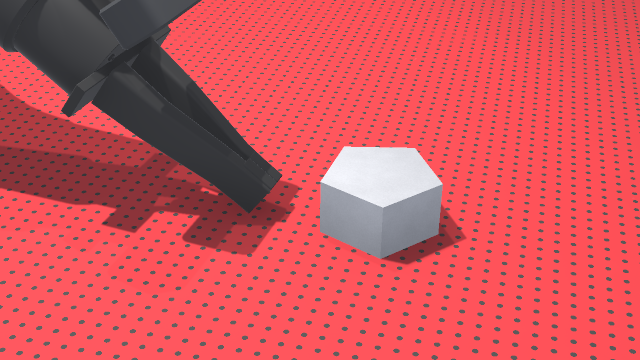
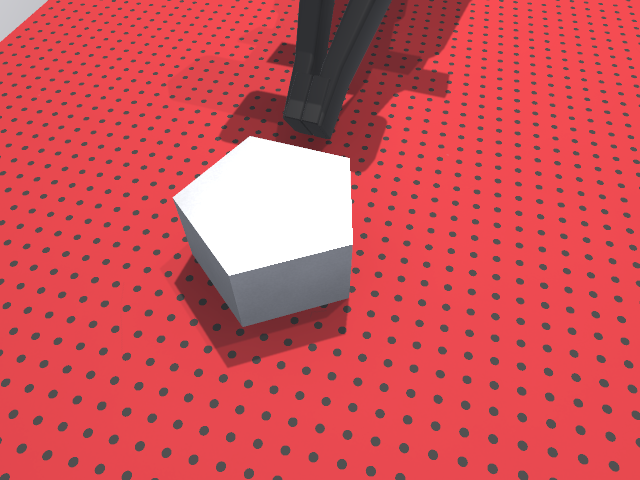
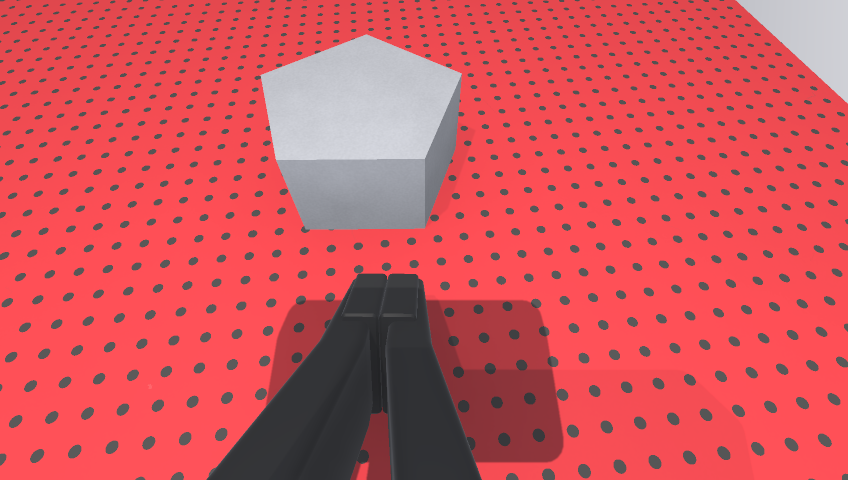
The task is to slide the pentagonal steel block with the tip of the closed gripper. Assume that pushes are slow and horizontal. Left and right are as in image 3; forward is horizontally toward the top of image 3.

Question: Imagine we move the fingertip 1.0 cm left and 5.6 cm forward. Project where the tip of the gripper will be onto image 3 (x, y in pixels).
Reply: (369, 165)

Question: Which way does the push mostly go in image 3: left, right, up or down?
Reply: up

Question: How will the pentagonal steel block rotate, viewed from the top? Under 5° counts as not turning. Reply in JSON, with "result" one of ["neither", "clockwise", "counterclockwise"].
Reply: {"result": "neither"}
